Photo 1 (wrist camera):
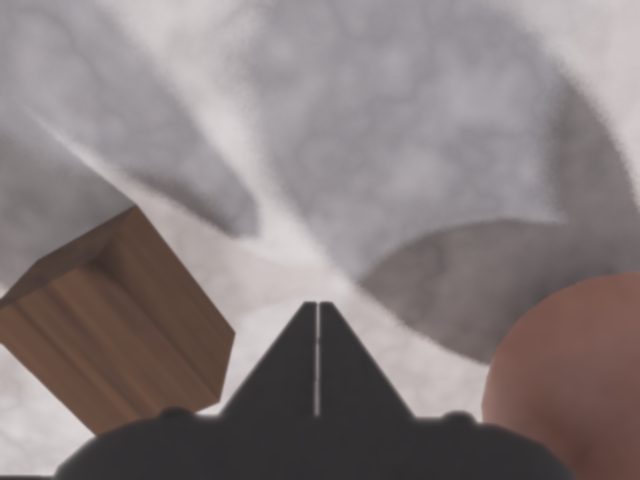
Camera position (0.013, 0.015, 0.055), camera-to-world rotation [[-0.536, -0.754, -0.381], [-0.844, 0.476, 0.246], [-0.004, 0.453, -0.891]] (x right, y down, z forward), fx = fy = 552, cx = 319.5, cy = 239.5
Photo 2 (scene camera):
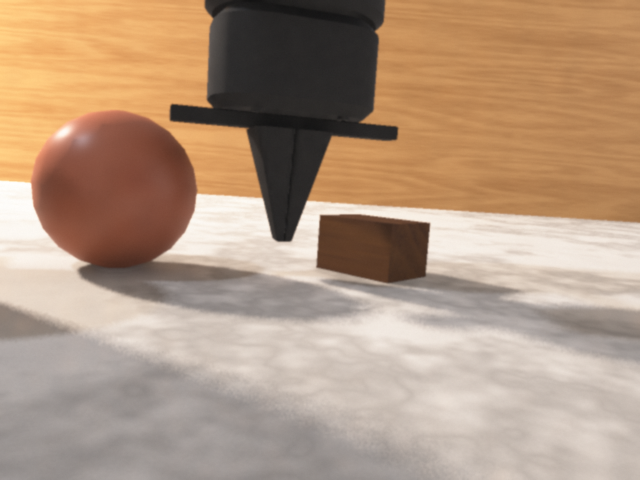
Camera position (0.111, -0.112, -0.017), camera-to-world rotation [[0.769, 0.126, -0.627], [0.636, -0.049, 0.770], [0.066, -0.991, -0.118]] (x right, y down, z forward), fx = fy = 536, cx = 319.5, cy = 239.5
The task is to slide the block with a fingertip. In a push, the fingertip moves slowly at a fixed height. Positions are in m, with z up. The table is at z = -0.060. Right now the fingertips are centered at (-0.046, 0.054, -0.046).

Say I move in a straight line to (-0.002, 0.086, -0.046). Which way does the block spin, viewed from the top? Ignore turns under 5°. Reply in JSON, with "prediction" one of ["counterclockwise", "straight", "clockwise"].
{"prediction": "counterclockwise"}

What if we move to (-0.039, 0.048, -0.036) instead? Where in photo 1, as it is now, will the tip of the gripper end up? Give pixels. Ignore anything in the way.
(321, 309)
